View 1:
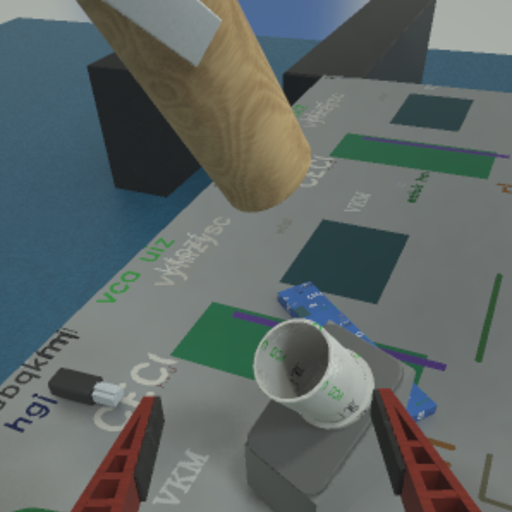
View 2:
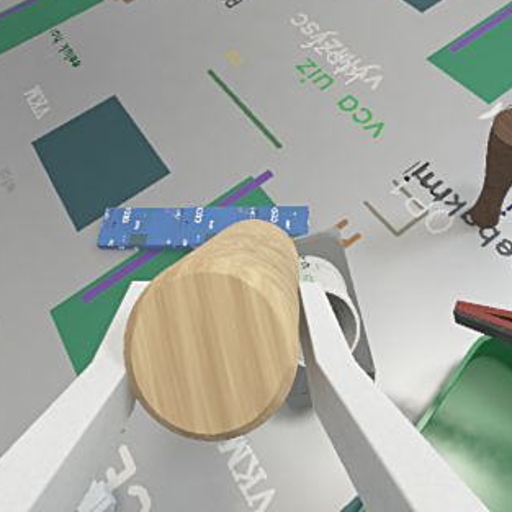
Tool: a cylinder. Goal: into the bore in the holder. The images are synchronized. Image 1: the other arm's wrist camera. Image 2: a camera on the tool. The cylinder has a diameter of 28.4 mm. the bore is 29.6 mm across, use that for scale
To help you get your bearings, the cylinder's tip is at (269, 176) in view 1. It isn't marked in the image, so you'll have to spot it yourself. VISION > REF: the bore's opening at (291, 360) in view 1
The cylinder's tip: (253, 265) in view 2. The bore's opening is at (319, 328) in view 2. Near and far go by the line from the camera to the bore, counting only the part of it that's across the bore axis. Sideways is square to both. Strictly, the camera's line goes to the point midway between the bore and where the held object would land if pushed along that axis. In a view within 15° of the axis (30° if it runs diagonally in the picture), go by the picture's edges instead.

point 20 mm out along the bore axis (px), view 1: (267, 343)
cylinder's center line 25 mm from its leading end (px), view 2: (245, 280)
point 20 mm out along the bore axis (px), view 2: (326, 349)
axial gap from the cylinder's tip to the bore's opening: 45.4 mm
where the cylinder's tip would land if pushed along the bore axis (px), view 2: (254, 236)
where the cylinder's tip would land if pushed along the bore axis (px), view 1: (323, 246)

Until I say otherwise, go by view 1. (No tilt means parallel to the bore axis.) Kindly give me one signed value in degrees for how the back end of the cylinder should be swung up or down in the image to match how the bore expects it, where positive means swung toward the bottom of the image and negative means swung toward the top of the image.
+5°

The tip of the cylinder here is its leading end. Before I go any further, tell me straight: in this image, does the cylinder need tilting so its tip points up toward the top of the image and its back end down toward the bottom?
Yes
